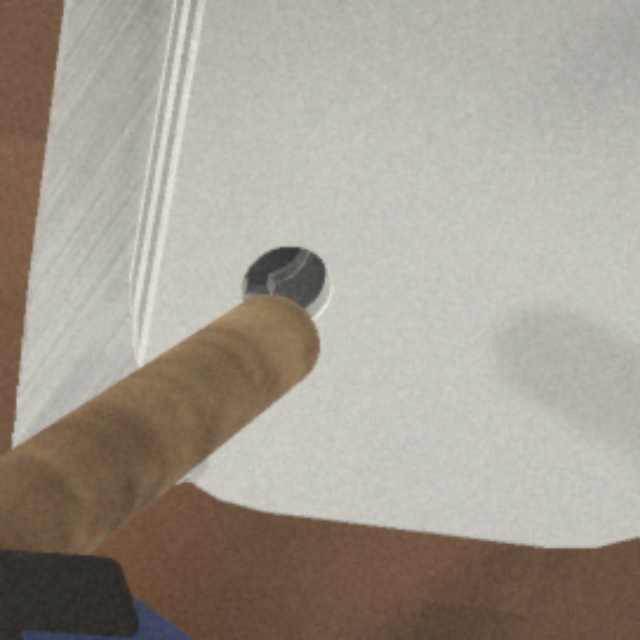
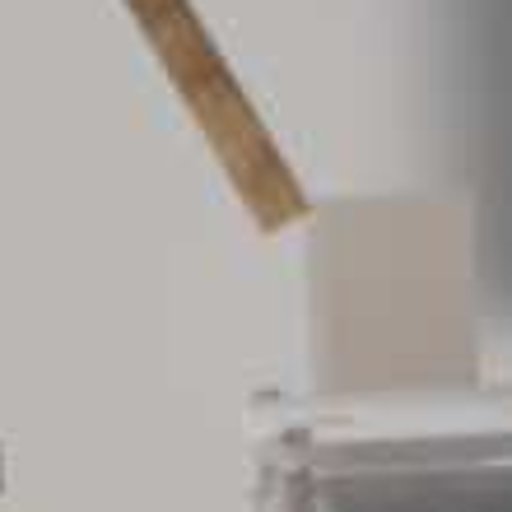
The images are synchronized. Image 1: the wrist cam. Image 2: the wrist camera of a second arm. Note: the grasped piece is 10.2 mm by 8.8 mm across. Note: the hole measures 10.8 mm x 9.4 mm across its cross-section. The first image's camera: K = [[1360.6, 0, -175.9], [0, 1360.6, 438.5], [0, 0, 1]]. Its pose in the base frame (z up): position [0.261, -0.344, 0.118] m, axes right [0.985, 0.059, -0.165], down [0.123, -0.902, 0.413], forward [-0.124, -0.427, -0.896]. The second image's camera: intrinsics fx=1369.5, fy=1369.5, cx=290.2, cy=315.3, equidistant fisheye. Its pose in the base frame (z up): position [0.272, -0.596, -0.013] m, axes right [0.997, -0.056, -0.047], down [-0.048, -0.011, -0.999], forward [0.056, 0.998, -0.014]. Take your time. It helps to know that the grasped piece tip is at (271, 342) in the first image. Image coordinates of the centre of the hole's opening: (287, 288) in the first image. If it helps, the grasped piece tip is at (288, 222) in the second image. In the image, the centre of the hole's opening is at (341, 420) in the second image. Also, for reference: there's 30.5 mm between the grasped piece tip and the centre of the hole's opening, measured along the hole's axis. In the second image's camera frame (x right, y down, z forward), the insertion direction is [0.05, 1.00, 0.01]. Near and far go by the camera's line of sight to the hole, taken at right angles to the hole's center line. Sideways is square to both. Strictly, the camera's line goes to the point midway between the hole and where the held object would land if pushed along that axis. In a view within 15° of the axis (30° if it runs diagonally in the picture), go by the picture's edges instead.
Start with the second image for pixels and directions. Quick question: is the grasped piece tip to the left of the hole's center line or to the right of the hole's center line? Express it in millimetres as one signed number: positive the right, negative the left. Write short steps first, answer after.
Leading end at (288, 222), hole at (341, 420)
Gap along the axis ≈ 30.5 mm
Pushed straight in, it lands at (297, 419)
Its miss has a component of 43.5 px to the left
Scale that way ≈ 6.53 px/mm
Offset = 43.5 / 6.53 = 6.7 mm
Answer: -6.7
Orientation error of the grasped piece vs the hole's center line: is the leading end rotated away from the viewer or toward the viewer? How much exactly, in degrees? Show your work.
If it were straight, the grasped piece would be seen about 93° from end-on
It's seen about 91° from end-on
Its tail end leans 93 - 91 = 2° toward the viewer, so its leading end points away from the viewer
Answer: Away, 2°
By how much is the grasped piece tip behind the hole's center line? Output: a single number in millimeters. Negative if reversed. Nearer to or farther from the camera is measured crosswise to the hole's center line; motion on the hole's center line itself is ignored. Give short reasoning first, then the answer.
The second image: leading end at (288, 222), hole at (341, 420)
The first image: leading end at (271, 342), hole at (287, 288)
Let g be the gap along the axis, d the offset away from the second image's camera, and s the offset to the right in the second image
s ≈ -6.7 mm
In the second image it looks 30.7 mm out along the axis: 1.0 g + 0.09 d = 30.7
In the first image it looks 3.9 mm out along the axis: 0.34 g - 0.75 d + 0.56 s = 3.9
Solving: g = 30.4 mm, d = 3.6 mm
Answer: 3.6
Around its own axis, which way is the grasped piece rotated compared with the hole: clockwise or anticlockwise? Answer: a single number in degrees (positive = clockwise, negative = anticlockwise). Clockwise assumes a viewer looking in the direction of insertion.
21
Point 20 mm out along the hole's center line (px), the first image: (315, 352)
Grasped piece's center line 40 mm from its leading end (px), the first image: (56, 497)
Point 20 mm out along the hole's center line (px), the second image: (335, 288)
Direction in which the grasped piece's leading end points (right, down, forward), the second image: [0.51, 0.86, 0.05]
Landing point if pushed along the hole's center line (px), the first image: (235, 245)
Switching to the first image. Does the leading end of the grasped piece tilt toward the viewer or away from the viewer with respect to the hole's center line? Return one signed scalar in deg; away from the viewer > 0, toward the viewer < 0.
15
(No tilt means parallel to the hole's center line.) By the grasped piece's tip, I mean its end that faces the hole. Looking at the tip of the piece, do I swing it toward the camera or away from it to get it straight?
Toward
